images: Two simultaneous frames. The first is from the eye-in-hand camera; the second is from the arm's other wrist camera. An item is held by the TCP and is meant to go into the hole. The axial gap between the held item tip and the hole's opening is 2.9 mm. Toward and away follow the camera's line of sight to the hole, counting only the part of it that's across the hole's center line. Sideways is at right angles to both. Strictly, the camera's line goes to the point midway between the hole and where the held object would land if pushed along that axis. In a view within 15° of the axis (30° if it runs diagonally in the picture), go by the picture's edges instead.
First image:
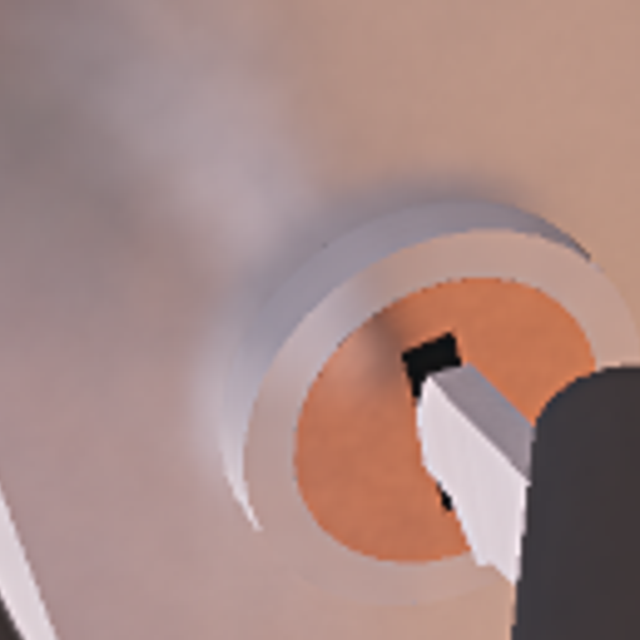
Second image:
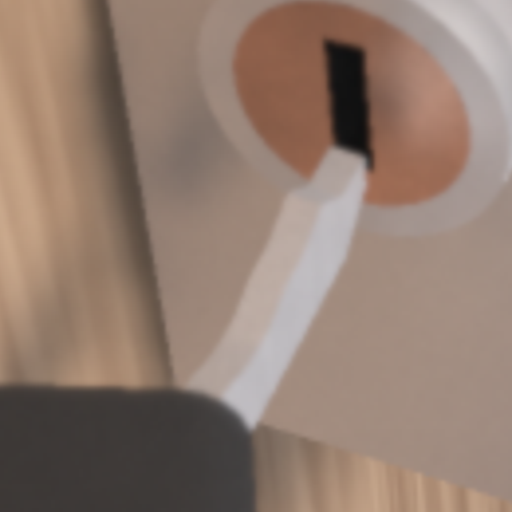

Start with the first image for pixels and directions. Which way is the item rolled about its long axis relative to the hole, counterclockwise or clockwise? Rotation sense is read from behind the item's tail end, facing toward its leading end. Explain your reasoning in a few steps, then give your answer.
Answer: Across its leading end, its midline runs from (420, 441) to (463, 427)
Matched to the hole, that would run from (421, 443) to (463, 425)
So it's rolled about 6° clockwise
=> Clockwise

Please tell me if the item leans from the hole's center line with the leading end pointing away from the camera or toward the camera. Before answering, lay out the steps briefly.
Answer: If it were straight, the item would be seen about 39° from end-on
It's seen about 30° from end-on
Its tail end leans 39 - 30 = 9° toward the camera, so its leading end points away from the camera
=> Away

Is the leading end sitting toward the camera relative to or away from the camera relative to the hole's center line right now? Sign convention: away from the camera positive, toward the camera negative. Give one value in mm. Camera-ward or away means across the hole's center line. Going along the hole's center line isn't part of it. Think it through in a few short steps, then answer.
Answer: The first image: leading end at (442, 434), hole at (448, 422)
The second image: leading end at (348, 166), hole at (349, 105)
Let g be the gap along the axis, d the offset away from the first image's camera, and s the offset to the right in the first image
s ≈ -0.5 mm
In the first image it looks 0.2 mm out along the axis: 0.63 g + 0.78 d = 0.2
In the second image it looks 2.8 mm out along the axis: 0.74 g - 0.46 d + 0.49 s = 2.8
Solving: g = 2.8 mm, d = -2.0 mm
=> -2.0

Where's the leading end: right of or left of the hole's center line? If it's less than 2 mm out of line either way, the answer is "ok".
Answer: ok
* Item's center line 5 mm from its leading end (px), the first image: (482, 477)
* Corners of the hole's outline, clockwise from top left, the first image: (400, 352), (453, 329), (495, 490), (444, 512)
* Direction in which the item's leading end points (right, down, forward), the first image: [-0.43, -0.32, 0.84]
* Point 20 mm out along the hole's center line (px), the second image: (185, 343)
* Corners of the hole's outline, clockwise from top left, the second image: (322, 36), (365, 46), (375, 172), (334, 161)
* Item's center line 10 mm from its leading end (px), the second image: (273, 302)
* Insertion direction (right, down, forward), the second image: [0.49, -0.66, 0.56]
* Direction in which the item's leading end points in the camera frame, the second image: [0.46, -0.77, 0.45]
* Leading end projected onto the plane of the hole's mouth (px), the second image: (370, 134)
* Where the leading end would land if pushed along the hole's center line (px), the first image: (417, 401)
